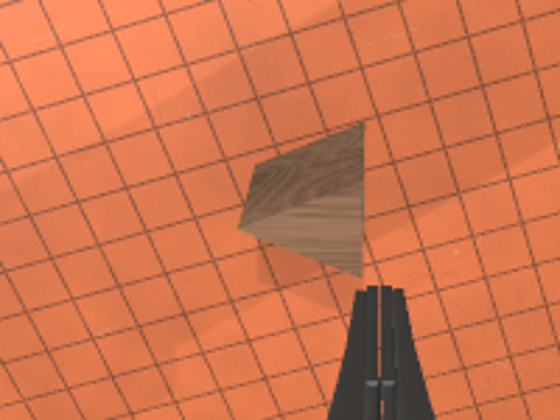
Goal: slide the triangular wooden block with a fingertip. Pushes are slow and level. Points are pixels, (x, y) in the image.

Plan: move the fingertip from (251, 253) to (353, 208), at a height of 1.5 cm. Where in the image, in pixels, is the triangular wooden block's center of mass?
(324, 195)

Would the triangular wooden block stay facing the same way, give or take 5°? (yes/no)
no
